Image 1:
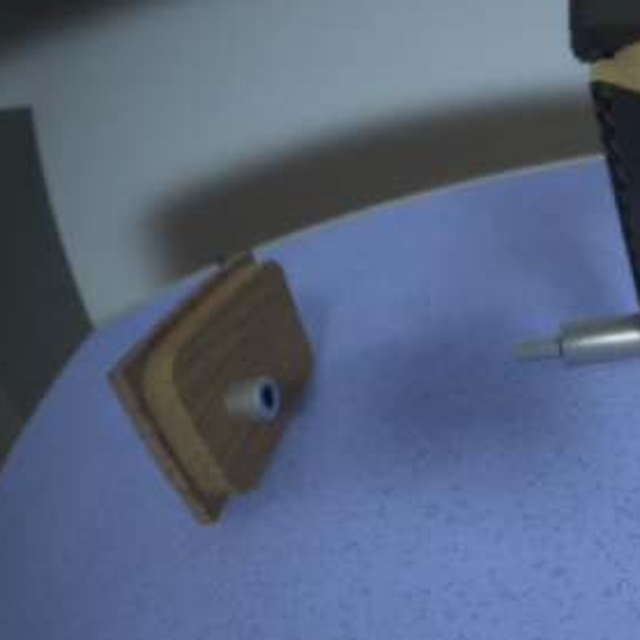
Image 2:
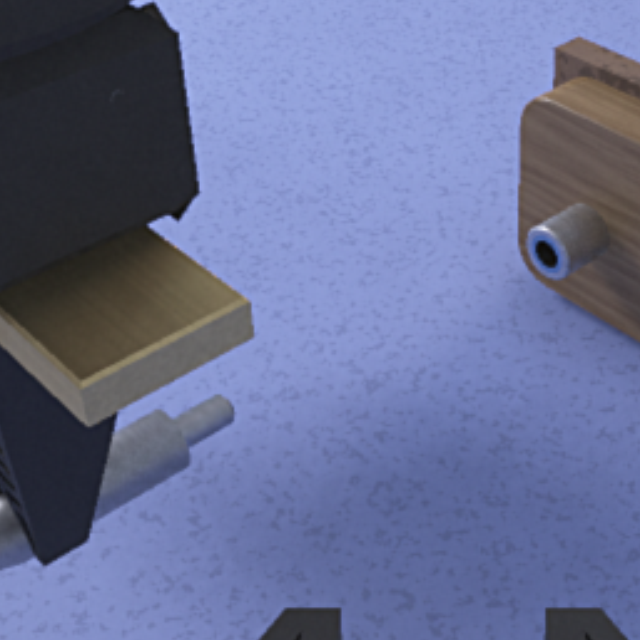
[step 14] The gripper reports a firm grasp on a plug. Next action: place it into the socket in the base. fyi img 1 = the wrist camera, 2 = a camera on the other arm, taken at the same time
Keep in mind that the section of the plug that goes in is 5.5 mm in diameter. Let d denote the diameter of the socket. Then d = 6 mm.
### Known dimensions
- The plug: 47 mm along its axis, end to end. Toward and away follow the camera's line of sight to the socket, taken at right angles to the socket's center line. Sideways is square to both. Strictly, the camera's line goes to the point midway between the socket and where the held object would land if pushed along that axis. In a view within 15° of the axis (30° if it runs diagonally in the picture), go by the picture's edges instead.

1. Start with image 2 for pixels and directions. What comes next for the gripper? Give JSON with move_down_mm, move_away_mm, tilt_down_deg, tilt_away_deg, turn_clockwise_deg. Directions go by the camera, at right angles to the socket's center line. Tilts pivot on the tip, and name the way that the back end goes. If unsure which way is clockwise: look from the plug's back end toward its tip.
{"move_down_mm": 4.8, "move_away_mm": 0.2, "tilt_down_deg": 0, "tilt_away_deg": 0, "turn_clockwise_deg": 0}
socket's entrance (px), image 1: [268, 397]
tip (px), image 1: [516, 352]
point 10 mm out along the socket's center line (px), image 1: [296, 392]
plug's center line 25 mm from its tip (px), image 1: [622, 337]
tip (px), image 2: [227, 406]
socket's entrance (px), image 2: [546, 254]
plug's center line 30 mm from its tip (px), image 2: [65, 498]
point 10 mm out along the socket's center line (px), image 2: [510, 275]
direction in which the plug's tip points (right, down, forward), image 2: [0.73, -0.39, 0.56]
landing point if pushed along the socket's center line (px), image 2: [534, 232]
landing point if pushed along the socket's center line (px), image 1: [258, 393]
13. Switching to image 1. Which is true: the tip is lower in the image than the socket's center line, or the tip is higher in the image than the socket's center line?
higher
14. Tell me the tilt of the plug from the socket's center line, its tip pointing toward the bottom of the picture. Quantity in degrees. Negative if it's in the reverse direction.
0
